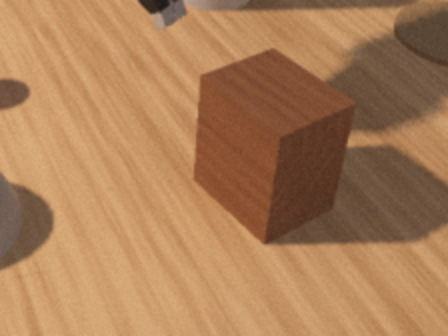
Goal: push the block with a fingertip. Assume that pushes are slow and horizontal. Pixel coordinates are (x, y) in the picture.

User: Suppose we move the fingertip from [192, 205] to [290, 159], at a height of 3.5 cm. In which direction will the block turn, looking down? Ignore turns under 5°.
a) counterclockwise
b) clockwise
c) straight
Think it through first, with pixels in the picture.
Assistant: In the picture, it goes mostly right.
The center of mass is at [268, 144]. Projected to the push's height, it's at [269, 139].
The push's line passes below the center of mass.
Pushing right, below the center of mass, turns it counterclockwise.
Answer: a
